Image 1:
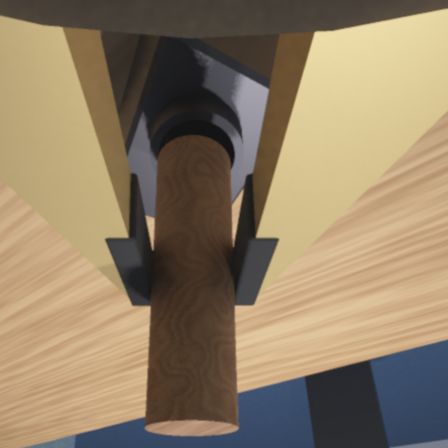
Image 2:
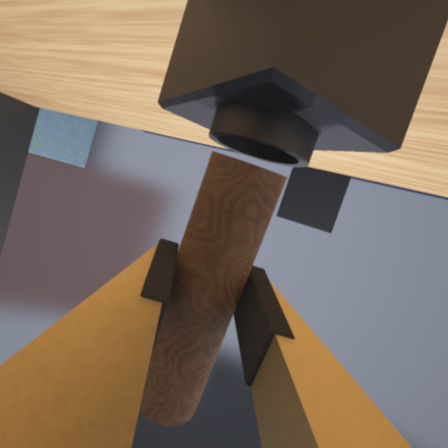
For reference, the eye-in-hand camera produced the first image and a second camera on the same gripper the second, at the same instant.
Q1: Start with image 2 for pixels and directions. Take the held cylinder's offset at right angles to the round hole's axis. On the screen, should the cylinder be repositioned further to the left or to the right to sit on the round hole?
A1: It should be repositioned further to the right.

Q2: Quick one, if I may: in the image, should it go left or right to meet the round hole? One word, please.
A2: right

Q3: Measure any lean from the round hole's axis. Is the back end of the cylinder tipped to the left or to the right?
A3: left

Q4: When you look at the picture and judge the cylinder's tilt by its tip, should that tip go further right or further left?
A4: The tip should go further left.

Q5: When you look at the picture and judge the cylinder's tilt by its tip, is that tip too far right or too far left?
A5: The tip is too far right.

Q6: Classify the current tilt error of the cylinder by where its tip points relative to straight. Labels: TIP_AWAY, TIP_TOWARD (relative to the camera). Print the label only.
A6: TIP_TOWARD
